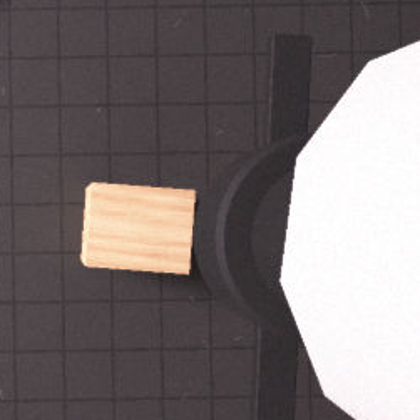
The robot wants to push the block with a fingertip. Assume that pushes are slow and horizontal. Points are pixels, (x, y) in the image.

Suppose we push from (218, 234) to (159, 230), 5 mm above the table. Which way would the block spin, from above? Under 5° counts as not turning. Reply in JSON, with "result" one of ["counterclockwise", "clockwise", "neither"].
{"result": "neither"}
